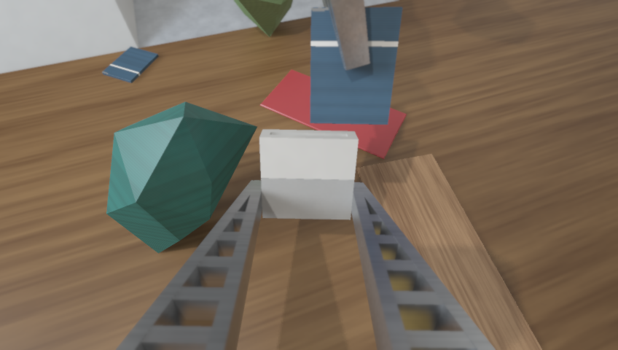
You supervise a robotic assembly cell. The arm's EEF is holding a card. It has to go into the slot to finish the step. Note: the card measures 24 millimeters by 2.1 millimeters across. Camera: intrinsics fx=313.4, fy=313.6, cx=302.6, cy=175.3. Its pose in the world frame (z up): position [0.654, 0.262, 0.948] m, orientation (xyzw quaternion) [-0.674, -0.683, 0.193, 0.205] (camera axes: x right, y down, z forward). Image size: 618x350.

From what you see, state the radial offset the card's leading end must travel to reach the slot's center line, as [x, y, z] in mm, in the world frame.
[-0.4, -12.3, -0.3]

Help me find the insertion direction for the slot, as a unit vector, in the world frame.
[0.53, 0.00, -0.85]

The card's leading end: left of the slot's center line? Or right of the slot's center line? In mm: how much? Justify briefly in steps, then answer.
Leading end at (348, 123), slot at (308, 134)
Gap along the axis ≈ 3.9 mm
Pushed straight in, it lands at (347, 135)
Its miss has a component of 38.6 px right
Scale that way ≈ 3.14 px/mm
Offset = 38.6 / 3.14 = 12.3 mm
So: 12.3 mm right

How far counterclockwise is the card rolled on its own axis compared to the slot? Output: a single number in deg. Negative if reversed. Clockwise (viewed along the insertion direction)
-3

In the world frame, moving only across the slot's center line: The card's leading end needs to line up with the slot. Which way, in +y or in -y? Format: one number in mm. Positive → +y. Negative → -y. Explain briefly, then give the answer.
Move right ≈ -12.3 mm, along [0.08, 1.00, 0.05]
Move away from the camera ≈ -0.6 mm, along [-0.84, 0.09, -0.53]
y: -12.3 × 1.0 + -0.6 × 0.09 = -12.4 mm
So: -12.4

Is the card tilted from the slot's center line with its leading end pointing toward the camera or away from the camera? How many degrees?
2° away

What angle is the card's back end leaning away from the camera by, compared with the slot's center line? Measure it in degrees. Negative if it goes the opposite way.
-2

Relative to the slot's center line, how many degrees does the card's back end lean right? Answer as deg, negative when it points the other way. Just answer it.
-1

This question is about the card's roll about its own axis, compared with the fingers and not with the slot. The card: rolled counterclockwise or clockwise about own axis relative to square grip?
Clockwise

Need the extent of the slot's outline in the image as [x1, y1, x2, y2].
[269, 132, 347, 136]

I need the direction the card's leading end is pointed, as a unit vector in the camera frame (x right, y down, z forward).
[0.00, 0.89, 0.45]

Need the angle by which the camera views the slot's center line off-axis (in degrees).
72

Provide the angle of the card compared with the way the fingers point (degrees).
16

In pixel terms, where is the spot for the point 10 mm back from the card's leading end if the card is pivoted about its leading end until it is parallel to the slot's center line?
(351, 90)
